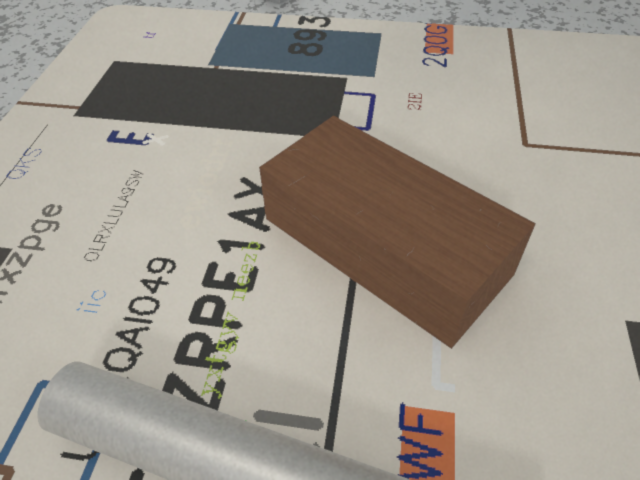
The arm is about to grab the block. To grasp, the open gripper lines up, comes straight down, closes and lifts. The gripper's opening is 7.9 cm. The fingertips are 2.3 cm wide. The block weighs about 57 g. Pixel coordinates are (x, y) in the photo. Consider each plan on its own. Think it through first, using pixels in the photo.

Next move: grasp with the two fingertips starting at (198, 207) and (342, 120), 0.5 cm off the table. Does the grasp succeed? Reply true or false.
Way in: clear.
Between the pads: nothing. They close 0.4 cm to the side of it.
Answer: false

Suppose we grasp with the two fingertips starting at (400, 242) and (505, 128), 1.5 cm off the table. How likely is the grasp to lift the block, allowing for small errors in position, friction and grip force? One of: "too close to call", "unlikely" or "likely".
Way in: a finger hits the block at (432, 235).
Answer: unlikely

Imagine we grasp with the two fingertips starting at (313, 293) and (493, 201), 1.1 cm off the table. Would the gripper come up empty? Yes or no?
Way in: clear.
The fingers overlap it by 1.7 cm from their tips.
Width at the pads: 4.7 cm
Once gripped, the pads press on it about 5° from head-on.
Weight: about 57 g
Center of mass: (386, 221), 1.2 cm horizontally from the middle of where it's gripped
The pads can hold that.
Answer: No

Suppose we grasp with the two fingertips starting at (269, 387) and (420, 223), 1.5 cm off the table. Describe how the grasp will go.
Way in: a finger hits the block at (397, 184).
Answer: A finger hits the block on the way in.

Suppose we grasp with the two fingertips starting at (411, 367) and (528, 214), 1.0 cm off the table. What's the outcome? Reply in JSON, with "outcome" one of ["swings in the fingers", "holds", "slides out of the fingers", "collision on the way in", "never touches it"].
Way in: clear.
The fingers overlap it by 1.7 cm from their tips.
Width at the pads: 4.0 cm
Once gripped, the pads press on it head-on.
Weight: about 57 g
Center of mass: (386, 221), 3.8 cm horizontally from the middle of where it's gripped
The pads can hold that.
Answer: {"outcome": "holds"}

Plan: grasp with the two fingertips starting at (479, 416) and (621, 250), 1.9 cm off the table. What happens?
Way in: clear.
Between the pads: nothing. They close 1.0 cm to the side of it.
Answer: The fingers miss it, and close on air.
